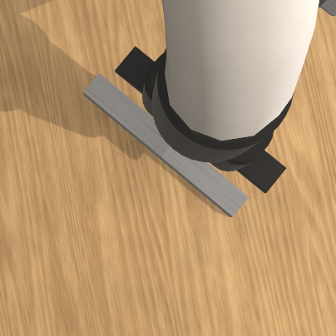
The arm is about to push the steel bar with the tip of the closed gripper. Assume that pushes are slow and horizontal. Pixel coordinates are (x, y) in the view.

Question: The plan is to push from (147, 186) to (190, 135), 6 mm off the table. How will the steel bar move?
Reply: It slides, and turns counterclockwise by about 20° (seen from above).
